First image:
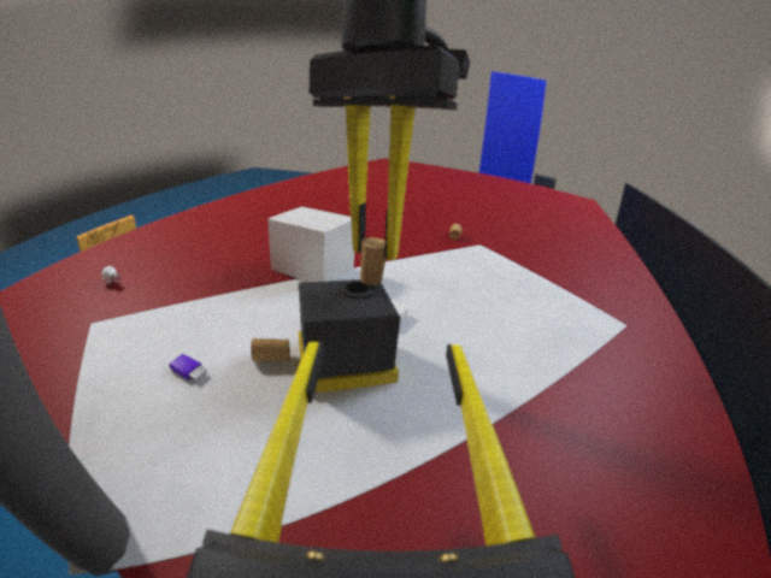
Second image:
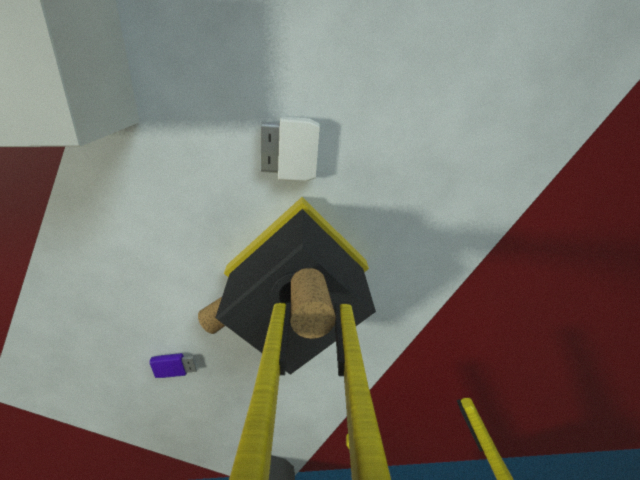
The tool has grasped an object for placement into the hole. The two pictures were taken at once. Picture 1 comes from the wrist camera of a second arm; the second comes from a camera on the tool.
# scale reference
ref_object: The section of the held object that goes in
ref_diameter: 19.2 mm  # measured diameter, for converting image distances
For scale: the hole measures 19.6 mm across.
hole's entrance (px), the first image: (357,287)
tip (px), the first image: (371,279)
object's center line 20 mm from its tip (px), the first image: (373,256)
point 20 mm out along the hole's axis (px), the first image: (358,264)
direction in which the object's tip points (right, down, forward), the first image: [-0.12, 0.86, 0.49]
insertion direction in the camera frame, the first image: [-0.07, 0.88, 0.47]
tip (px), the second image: (308,283)
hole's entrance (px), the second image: (296,296)
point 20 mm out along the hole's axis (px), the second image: (296,318)
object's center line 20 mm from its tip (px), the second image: (311,305)
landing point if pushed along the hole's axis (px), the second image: (307,278)
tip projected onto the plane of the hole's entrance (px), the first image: (370,284)
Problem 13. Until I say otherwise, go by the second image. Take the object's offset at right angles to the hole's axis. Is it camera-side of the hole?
Yes.
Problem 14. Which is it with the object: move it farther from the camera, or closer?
Move it farther from the camera, 10.9 mm.
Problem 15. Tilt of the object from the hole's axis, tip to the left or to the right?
left
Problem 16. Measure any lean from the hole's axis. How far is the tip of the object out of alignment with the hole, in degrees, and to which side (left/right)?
3 degrees, left
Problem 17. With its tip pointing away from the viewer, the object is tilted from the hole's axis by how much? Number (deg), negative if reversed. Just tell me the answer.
0
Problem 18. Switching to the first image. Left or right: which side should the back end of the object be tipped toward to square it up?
Left
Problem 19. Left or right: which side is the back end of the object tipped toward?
Right
